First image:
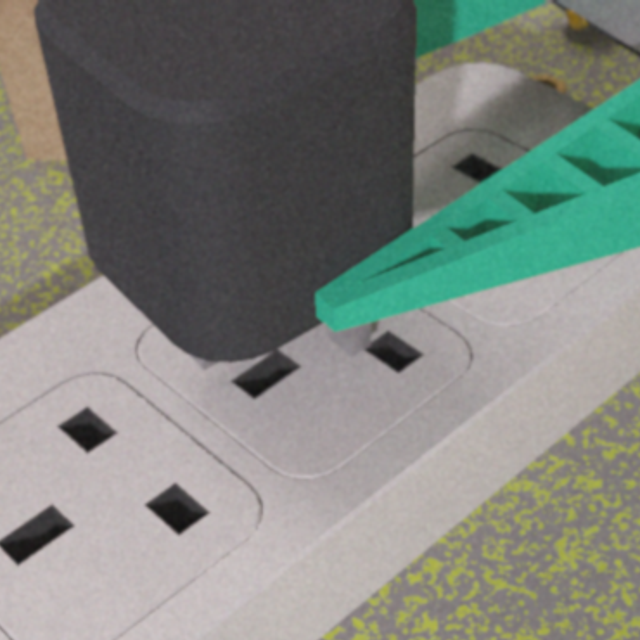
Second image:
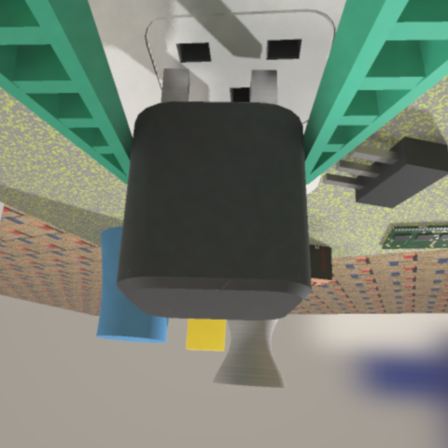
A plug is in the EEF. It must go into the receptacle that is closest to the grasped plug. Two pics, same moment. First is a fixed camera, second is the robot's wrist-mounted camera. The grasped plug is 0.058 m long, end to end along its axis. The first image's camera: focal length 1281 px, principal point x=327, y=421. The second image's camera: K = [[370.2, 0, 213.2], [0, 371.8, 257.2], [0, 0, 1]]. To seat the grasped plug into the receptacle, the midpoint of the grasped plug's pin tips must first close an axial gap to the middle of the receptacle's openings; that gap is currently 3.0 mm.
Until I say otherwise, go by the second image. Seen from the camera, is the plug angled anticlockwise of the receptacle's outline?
No
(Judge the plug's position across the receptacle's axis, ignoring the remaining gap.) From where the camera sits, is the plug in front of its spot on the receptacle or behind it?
behind
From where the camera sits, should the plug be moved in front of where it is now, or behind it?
in front
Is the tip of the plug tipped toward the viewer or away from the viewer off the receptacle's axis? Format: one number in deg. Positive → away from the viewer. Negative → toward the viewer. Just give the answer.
+1
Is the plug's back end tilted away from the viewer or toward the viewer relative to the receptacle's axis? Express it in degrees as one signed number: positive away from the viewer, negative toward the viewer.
-1
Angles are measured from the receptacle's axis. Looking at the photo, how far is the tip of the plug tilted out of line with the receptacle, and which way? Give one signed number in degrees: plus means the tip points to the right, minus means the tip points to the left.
-2°
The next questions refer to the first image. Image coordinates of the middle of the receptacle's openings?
x=301, y=349
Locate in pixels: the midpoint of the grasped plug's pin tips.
x=258, y=331
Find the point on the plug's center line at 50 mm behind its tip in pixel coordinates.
x=228, y=54
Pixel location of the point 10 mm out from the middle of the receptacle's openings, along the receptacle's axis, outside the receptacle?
x=296, y=302
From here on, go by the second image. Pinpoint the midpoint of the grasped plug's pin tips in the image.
x=220, y=100
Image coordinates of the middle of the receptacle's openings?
x=239, y=80
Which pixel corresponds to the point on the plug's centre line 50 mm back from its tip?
x=214, y=273
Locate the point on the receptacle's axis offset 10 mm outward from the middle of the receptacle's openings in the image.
x=237, y=111
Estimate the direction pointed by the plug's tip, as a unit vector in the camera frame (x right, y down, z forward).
[0.03, -0.95, 0.31]
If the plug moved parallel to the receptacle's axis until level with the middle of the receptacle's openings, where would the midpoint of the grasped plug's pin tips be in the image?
x=220, y=91
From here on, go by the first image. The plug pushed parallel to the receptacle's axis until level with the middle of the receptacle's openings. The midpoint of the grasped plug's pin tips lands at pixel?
x=260, y=345
